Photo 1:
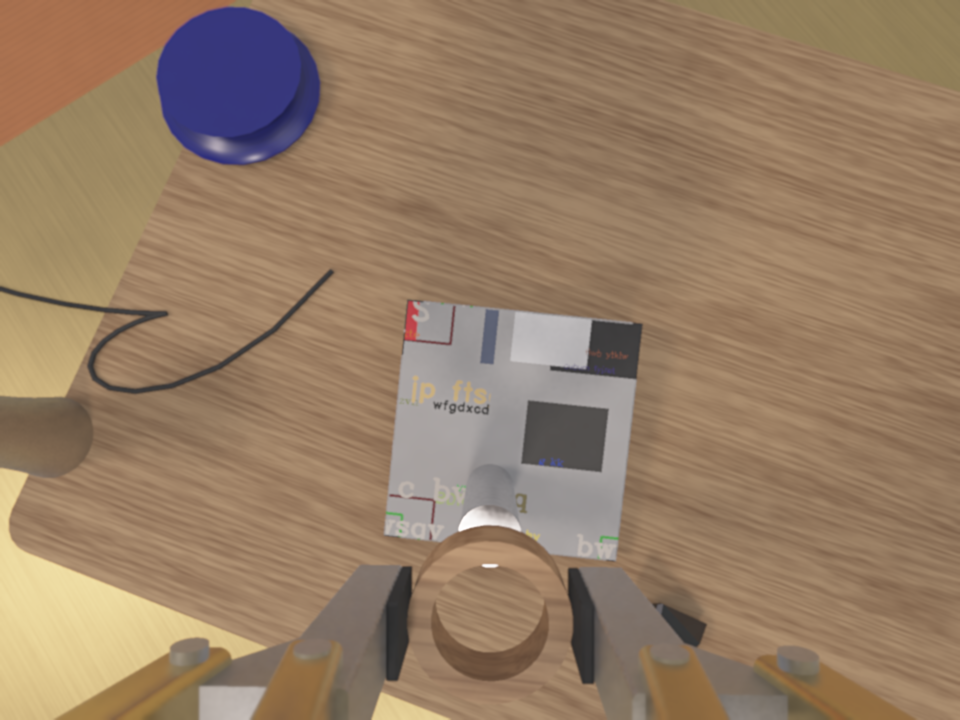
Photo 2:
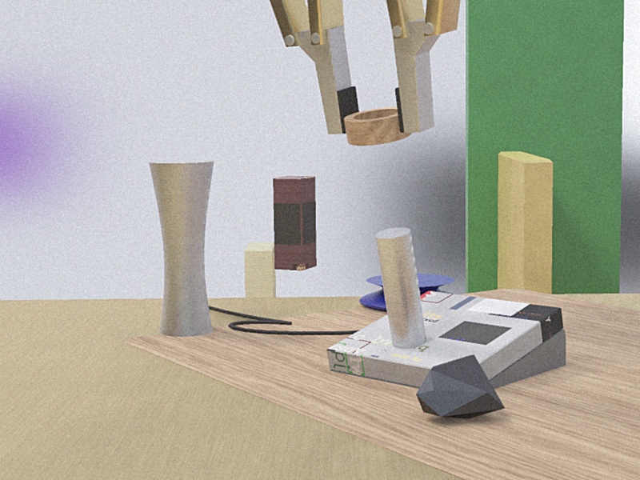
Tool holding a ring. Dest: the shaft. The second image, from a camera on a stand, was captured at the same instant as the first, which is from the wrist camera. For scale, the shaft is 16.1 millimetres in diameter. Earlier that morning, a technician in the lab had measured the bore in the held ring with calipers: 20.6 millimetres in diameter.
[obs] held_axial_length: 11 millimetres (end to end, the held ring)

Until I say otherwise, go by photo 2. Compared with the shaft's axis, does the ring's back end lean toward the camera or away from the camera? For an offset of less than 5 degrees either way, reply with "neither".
neither
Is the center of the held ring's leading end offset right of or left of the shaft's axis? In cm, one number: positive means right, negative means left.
+0.1
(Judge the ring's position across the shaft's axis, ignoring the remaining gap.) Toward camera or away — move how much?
1 mm toward the camera.
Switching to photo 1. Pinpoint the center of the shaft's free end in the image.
(489, 535)
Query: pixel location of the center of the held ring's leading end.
(489, 598)
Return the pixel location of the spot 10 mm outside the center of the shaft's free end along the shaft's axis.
(489, 548)
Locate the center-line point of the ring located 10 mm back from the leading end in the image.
(489, 621)
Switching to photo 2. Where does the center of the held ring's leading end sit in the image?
(379, 137)
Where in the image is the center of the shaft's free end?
(392, 232)
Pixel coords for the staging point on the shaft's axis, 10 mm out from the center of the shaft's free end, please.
(389, 211)
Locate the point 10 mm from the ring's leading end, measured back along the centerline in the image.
(376, 115)
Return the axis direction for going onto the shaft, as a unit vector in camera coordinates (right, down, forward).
[0.16, 0.95, 0.27]
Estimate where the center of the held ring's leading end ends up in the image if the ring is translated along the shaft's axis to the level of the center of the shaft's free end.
(394, 232)
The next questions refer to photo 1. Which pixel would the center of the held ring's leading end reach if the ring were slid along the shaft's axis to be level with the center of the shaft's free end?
(489, 530)
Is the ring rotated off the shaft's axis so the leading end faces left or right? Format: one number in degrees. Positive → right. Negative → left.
0
